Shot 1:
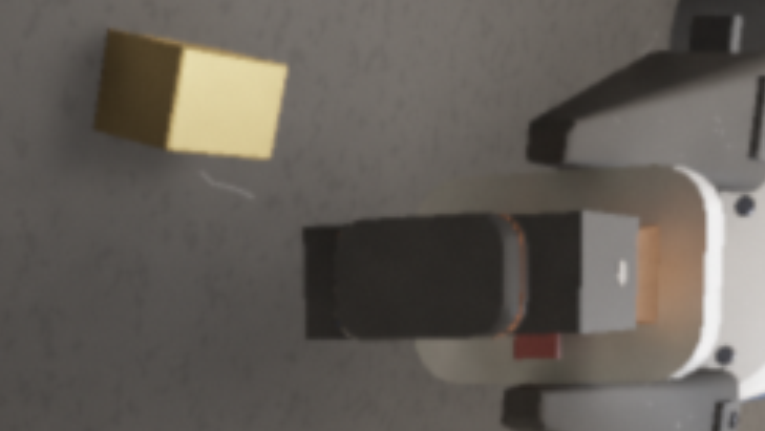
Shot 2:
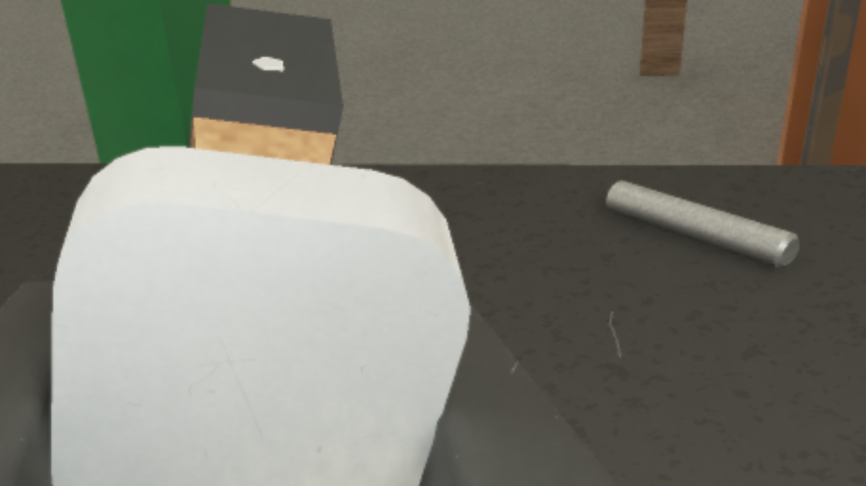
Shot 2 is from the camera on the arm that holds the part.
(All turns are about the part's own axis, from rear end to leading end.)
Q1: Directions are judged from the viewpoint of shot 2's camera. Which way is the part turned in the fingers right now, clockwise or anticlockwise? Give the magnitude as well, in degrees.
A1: Clockwise, 5 deg
